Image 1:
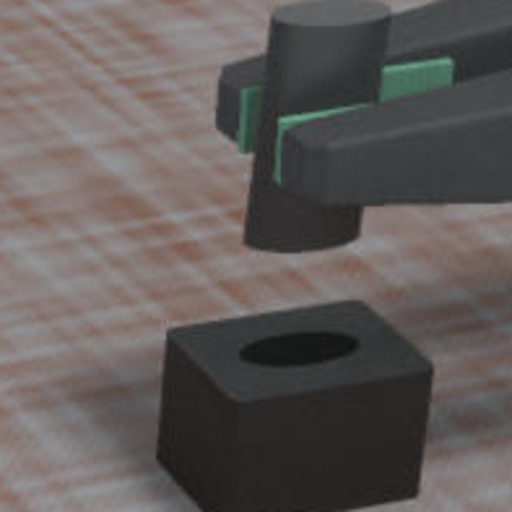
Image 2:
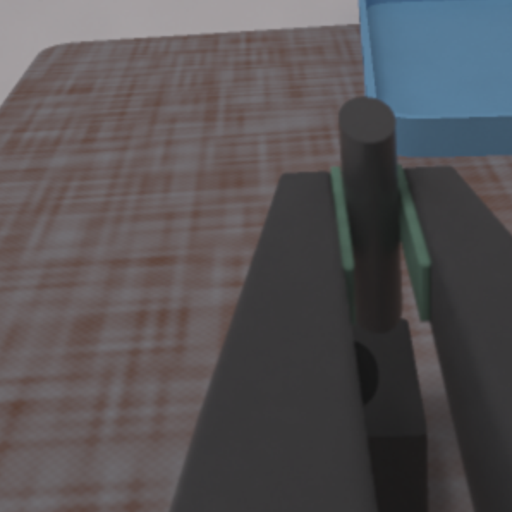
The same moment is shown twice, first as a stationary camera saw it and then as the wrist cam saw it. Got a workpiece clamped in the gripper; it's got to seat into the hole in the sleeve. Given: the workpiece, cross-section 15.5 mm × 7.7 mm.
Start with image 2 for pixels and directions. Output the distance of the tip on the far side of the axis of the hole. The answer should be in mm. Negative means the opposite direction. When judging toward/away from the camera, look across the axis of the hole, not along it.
-1
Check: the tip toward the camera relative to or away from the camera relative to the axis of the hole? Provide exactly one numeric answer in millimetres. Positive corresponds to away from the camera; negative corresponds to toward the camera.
-1
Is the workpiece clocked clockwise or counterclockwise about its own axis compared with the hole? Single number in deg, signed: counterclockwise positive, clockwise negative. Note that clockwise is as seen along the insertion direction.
2
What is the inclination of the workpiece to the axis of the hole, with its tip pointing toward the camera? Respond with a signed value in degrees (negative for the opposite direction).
-2
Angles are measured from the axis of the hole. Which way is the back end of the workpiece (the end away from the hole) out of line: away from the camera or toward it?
Toward it
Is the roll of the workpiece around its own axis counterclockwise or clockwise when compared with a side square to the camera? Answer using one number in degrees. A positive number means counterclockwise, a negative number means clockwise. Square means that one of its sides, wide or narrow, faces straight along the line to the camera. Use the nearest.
4
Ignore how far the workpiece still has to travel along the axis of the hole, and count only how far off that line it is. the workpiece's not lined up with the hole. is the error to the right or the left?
to the right
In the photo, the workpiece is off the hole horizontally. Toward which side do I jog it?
The left side
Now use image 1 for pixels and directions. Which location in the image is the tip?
(301, 237)
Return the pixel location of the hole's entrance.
(299, 348)
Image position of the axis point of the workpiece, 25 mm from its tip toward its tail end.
(327, 41)
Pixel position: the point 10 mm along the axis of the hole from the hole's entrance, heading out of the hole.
(307, 273)
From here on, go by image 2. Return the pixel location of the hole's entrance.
(352, 372)
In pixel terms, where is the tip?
(375, 300)
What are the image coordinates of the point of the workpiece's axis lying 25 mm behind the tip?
(367, 142)
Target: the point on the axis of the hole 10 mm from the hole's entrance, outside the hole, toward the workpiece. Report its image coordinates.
(349, 314)
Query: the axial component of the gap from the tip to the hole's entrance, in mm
13 mm
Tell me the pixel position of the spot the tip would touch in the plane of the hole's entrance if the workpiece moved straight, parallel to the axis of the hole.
(378, 376)
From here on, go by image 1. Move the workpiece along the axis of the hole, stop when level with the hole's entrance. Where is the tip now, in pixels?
(292, 333)
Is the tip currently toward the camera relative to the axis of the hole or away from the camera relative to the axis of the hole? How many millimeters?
away, 4 mm
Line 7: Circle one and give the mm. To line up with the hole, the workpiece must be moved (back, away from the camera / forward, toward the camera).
Forward, toward the camera, 4 mm
